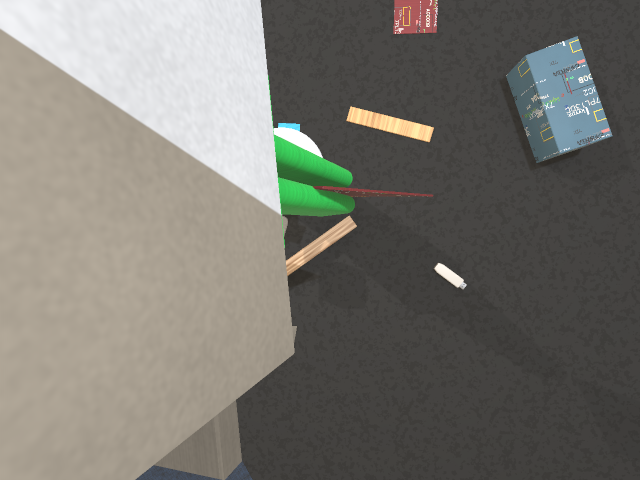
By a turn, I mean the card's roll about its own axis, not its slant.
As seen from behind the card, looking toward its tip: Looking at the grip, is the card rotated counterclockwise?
no
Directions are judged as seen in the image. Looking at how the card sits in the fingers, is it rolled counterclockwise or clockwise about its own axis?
clockwise
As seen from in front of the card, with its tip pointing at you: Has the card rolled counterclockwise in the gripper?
yes
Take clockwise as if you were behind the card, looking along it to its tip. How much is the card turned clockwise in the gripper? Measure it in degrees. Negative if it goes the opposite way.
8
